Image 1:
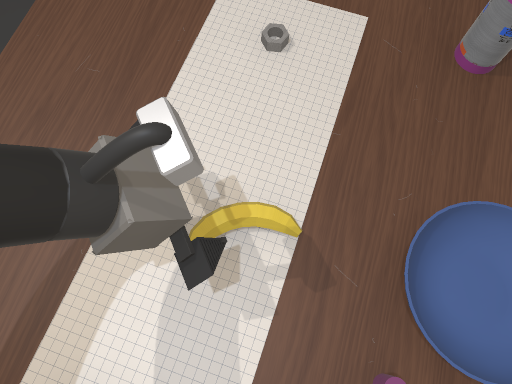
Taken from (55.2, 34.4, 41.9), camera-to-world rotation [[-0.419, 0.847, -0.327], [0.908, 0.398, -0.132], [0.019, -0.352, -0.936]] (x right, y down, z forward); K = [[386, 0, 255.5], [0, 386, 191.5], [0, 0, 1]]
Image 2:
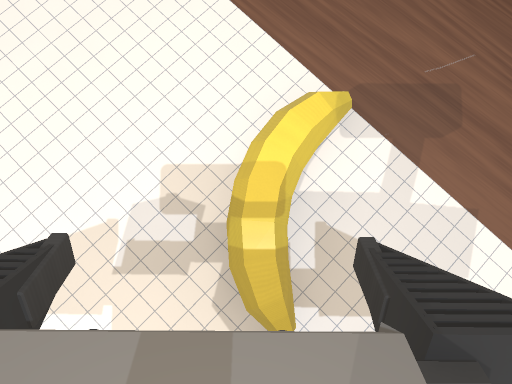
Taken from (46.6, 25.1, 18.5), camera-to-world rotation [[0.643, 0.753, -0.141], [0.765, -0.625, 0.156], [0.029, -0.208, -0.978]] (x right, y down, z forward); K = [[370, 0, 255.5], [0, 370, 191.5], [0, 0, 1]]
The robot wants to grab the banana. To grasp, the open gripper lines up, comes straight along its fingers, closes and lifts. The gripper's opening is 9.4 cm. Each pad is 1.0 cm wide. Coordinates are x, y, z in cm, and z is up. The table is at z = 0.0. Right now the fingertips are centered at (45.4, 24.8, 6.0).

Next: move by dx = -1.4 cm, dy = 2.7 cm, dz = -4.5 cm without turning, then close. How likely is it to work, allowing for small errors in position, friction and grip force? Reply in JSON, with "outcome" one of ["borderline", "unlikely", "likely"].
{"outcome": "borderline"}

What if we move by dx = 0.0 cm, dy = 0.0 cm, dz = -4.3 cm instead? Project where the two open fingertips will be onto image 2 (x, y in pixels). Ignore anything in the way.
(116, 254) and (327, 256)

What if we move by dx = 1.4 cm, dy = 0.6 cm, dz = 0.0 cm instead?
(114, 269) and (397, 272)
